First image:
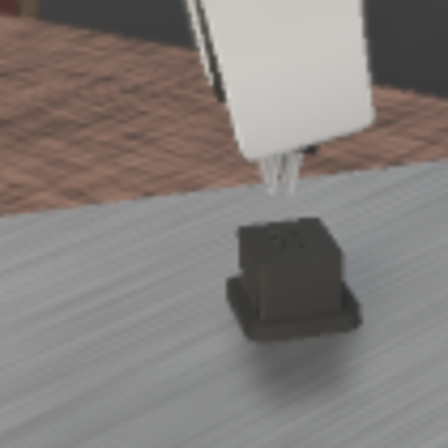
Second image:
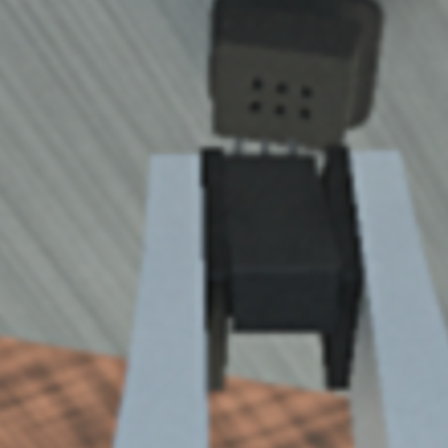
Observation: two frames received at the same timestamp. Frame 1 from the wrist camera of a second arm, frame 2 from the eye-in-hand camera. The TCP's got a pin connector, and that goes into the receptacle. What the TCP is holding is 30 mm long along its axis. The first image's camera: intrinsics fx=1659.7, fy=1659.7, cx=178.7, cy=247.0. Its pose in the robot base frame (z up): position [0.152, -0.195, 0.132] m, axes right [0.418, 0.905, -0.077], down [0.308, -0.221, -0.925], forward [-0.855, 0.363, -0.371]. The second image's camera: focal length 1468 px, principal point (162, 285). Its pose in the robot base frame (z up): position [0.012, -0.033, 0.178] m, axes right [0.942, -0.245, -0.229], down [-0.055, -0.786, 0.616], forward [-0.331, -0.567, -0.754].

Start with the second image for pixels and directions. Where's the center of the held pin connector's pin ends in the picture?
(263, 153)
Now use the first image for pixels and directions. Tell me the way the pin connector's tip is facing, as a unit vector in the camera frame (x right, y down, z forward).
[-0.15, 0.83, 0.53]
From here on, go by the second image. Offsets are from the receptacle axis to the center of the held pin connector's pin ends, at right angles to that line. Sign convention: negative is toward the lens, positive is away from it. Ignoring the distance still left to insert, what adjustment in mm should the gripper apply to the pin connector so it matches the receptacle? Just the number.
-1.3
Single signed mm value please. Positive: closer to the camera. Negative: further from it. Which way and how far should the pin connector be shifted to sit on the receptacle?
1.3
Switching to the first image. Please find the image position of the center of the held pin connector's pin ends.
(275, 181)
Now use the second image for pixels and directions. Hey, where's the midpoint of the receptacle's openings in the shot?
(279, 99)
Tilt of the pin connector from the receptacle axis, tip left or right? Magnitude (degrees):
left, 10 degrees
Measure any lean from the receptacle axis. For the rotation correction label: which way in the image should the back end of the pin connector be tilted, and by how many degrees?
Left, 10°
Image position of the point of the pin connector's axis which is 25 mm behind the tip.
(281, 274)
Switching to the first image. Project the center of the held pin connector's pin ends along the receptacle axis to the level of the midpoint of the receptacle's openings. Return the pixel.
(278, 240)
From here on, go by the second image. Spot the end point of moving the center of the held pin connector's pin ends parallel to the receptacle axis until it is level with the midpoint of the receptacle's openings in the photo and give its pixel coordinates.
(277, 109)
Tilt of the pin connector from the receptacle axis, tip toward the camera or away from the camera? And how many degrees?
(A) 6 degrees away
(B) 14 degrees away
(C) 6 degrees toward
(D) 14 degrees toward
B
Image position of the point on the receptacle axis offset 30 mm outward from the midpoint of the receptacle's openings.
(220, 282)
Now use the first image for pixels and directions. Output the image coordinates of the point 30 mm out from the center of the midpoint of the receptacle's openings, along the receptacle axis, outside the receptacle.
(275, 11)
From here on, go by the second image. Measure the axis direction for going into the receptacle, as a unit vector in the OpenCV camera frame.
[0.23, -0.62, 0.75]
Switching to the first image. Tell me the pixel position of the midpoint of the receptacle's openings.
(288, 239)
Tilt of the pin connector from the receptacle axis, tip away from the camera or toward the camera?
away
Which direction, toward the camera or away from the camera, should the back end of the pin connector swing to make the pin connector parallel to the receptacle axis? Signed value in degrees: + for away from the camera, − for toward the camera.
10
